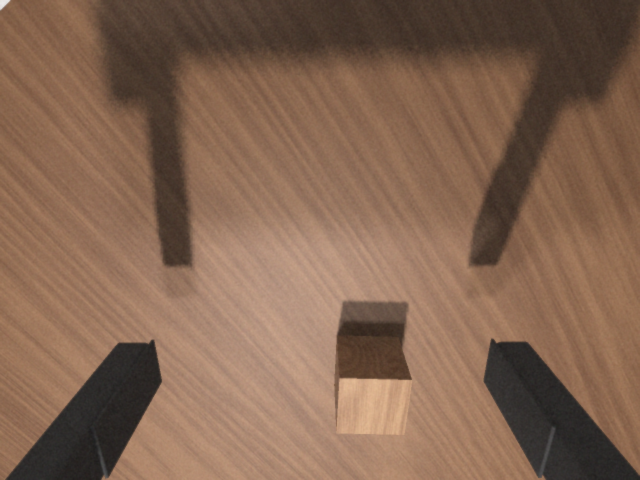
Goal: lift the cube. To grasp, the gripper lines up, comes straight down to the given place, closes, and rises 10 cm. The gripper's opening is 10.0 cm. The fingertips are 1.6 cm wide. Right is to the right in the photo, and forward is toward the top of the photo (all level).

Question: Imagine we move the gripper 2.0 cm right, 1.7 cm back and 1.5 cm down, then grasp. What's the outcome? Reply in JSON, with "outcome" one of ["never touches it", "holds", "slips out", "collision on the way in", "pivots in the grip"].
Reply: {"outcome": "holds"}

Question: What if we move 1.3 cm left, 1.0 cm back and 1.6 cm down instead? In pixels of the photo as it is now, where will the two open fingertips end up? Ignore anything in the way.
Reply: (143, 353) and (425, 352)

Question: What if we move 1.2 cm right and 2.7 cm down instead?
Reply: (220, 313) and (491, 313)

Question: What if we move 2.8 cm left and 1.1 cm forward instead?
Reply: (59, 329) and (398, 328)
